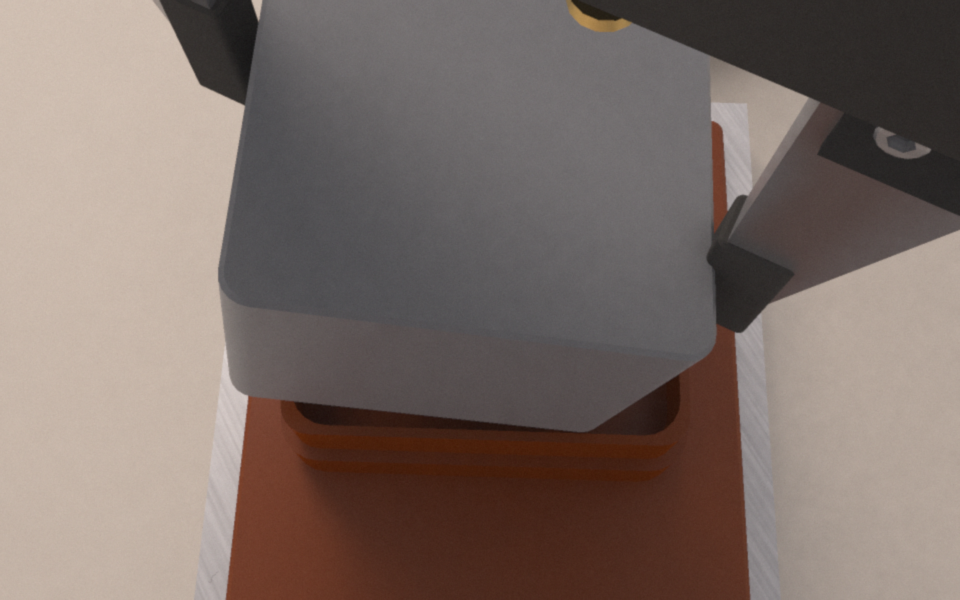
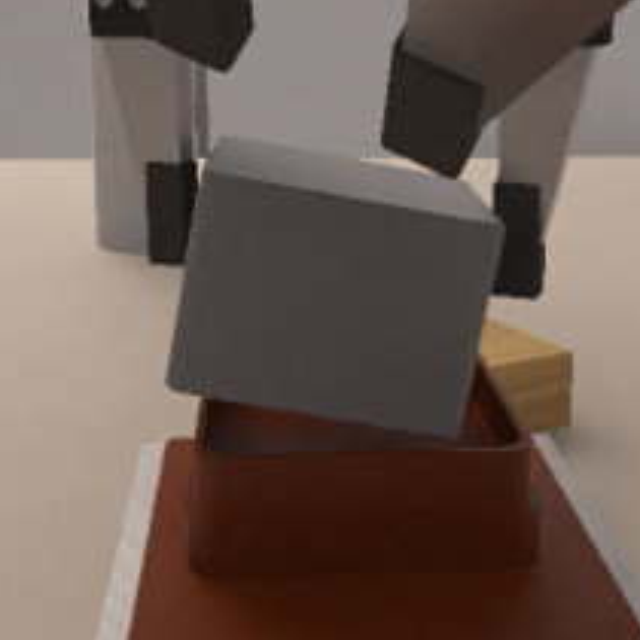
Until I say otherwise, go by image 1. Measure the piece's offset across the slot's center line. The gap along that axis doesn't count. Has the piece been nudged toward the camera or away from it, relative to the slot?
Toward it
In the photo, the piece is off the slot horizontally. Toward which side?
The left side
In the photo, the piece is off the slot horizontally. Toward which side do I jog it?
The right side
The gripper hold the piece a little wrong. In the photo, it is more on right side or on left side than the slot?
Left side
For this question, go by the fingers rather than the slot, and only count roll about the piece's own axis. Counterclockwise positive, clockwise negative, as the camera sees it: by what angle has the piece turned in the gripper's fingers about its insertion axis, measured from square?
23°
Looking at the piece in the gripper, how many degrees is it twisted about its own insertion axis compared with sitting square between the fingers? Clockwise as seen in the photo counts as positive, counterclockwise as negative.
-23°
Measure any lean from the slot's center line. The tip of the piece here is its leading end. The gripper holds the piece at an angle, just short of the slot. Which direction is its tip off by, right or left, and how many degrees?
Left, 11 degrees
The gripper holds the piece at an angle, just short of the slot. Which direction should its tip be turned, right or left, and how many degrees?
Right, 11 degrees
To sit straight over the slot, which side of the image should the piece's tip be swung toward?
Right
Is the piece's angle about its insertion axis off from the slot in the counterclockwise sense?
No.
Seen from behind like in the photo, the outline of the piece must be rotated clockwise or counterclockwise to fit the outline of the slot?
counterclockwise
